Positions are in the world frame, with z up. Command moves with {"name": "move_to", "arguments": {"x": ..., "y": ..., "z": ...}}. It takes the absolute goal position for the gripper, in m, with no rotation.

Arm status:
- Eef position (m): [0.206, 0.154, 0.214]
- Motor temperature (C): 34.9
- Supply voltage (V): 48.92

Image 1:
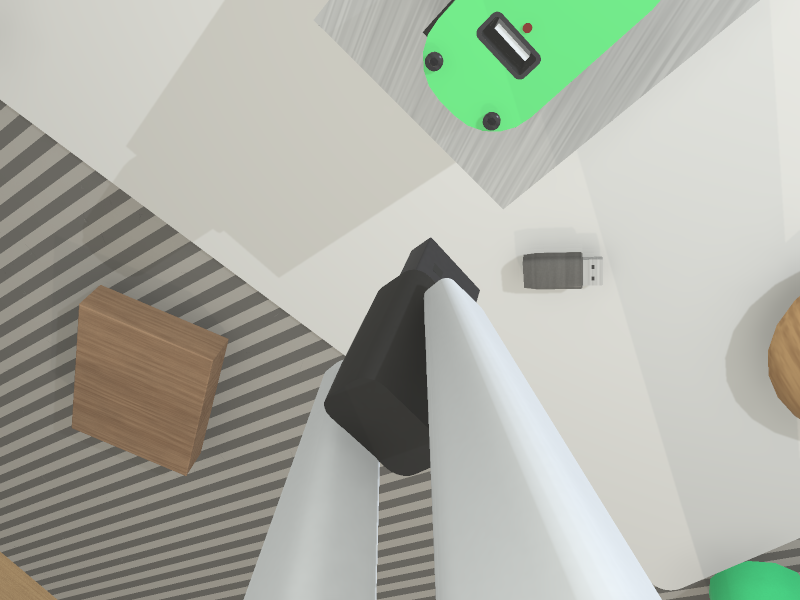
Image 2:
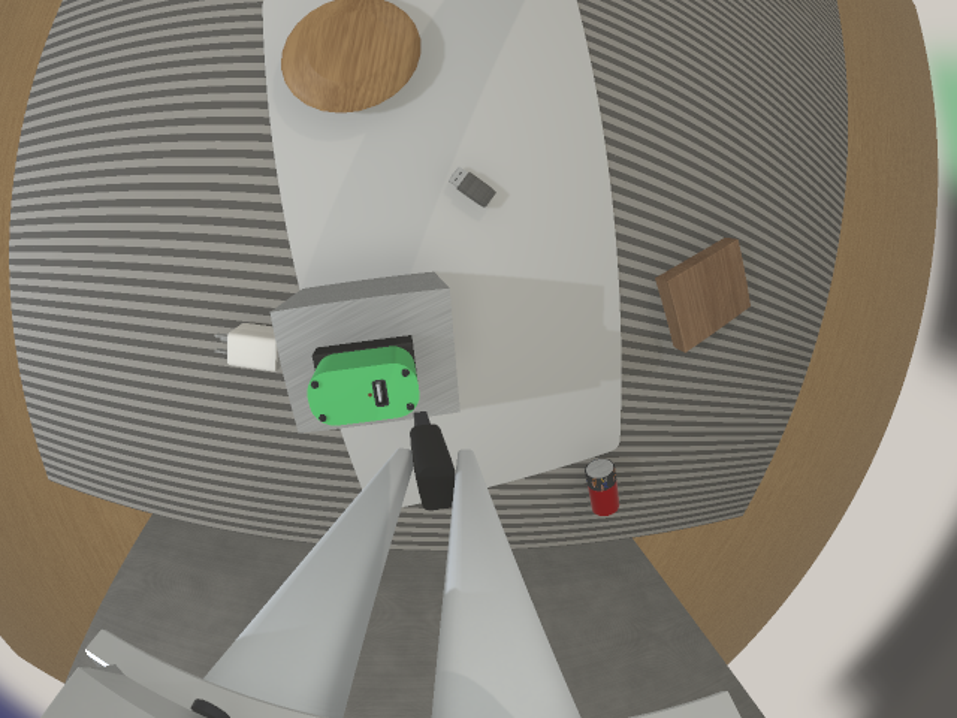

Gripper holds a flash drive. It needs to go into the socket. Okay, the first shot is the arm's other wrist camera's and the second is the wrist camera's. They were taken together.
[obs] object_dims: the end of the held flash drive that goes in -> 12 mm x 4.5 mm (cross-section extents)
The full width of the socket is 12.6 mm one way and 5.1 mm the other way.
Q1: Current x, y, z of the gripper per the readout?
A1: [0.206, 0.154, 0.214]
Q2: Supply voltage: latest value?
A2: 48.92 V
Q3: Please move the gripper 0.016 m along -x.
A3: {"name": "move_to", "arguments": {"x": 0.190, "y": 0.154, "z": 0.214}}
